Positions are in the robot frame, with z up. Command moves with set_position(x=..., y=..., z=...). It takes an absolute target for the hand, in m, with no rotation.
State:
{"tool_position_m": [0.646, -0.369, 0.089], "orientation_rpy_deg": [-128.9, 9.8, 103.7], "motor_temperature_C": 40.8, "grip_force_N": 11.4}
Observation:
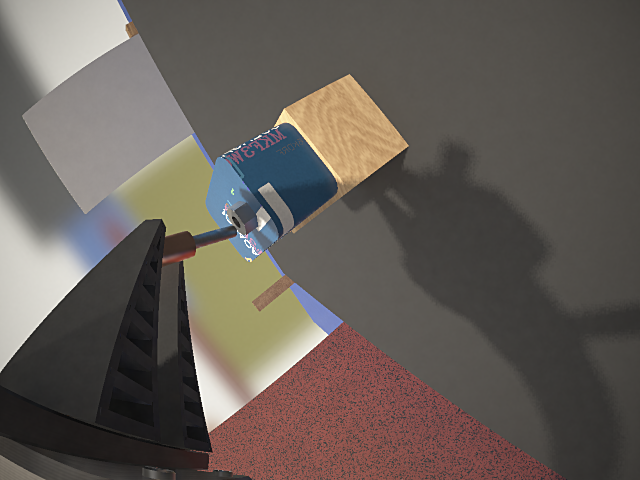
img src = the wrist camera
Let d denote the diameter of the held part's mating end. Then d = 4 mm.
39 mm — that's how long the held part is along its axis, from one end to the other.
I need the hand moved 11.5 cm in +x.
set_position(x=0.761, y=-0.369, z=0.089)
